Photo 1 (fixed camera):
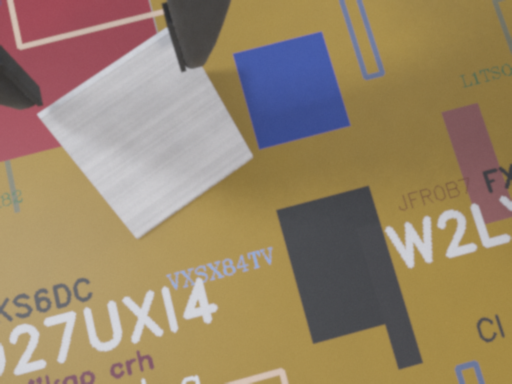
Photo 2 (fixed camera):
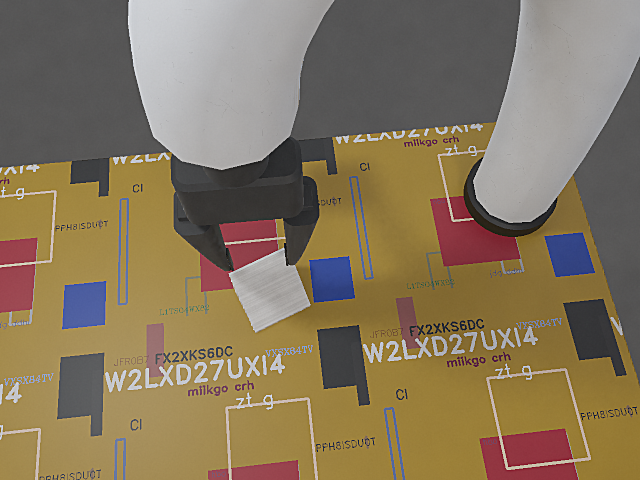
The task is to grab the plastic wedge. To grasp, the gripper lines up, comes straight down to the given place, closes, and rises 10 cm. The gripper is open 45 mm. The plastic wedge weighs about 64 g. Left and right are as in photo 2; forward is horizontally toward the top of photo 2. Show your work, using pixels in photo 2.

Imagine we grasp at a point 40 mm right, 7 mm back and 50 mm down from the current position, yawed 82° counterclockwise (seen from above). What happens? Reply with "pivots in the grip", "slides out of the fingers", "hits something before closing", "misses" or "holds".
Open fingertips: (306, 314) and (308, 268)
Their height above the table: 14 mm
Way in: clear.
The fingers overlap it by 3 mm from their tips.
They meet a corner or a slope.
That's too steep for friction to hold.
Answer: slides out of the fingers
